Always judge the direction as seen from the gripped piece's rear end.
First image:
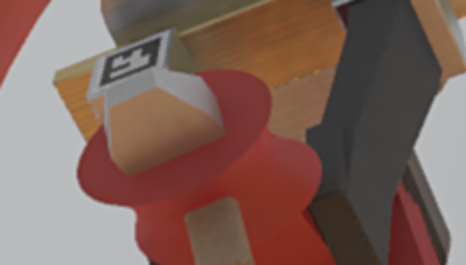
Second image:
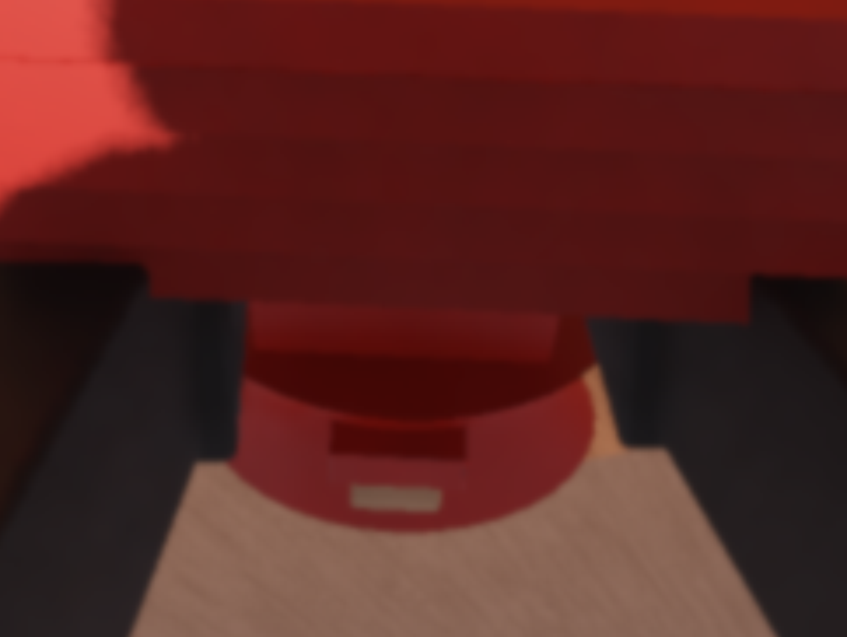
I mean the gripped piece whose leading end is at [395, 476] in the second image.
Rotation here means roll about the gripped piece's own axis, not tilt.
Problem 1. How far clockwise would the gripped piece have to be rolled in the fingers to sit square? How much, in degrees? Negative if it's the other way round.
-5
